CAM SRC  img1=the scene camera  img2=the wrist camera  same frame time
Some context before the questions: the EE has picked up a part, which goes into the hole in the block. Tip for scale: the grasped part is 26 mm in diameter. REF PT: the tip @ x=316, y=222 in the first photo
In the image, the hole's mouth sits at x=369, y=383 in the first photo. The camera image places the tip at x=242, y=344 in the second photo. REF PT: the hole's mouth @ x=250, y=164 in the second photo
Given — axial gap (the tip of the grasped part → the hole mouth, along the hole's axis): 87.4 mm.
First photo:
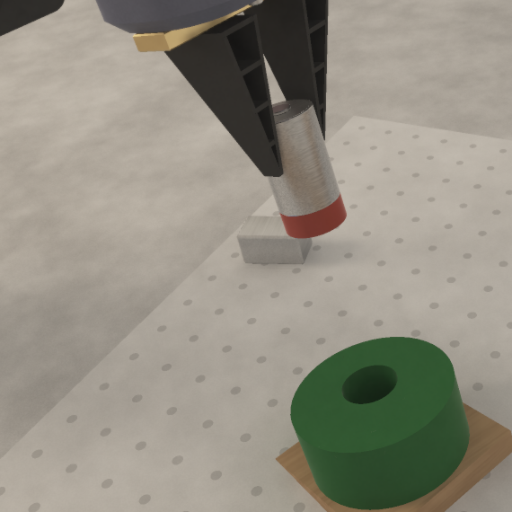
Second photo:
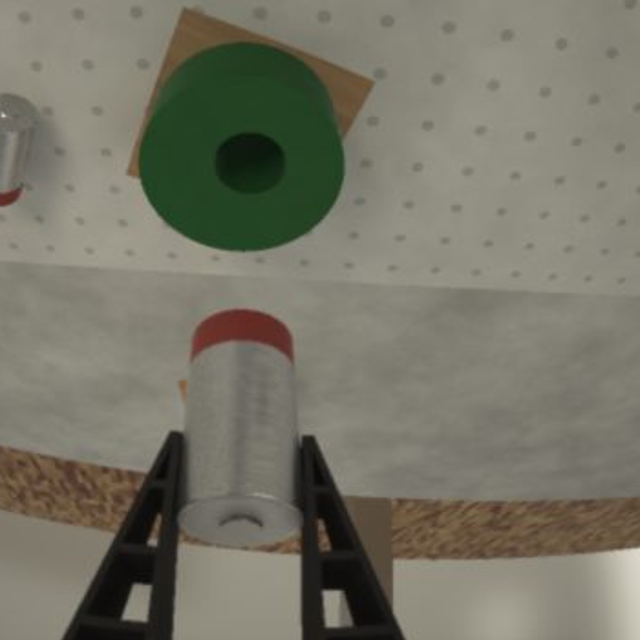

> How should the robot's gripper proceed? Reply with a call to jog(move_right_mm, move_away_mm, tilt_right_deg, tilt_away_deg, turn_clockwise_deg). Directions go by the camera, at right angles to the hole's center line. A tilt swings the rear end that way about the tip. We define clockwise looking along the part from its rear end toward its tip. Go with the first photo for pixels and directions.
jog(0.0, 0.1, 0, -1, 0)
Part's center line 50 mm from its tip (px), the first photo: x=279, y=111
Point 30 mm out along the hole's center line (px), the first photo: x=352, y=332
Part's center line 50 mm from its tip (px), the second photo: x=240, y=523
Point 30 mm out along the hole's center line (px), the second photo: x=247, y=211
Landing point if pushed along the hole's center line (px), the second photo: x=249, y=164
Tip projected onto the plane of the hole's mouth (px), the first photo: x=369, y=384
